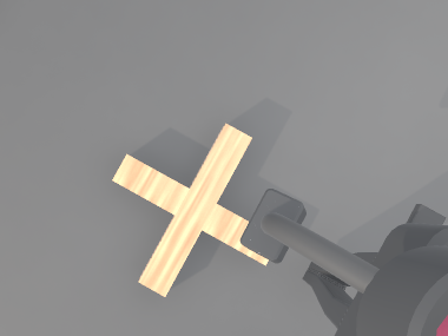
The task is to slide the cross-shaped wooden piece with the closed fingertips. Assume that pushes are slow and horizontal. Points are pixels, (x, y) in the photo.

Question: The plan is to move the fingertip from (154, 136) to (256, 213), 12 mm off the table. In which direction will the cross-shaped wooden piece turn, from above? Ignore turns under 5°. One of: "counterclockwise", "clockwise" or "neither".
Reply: clockwise
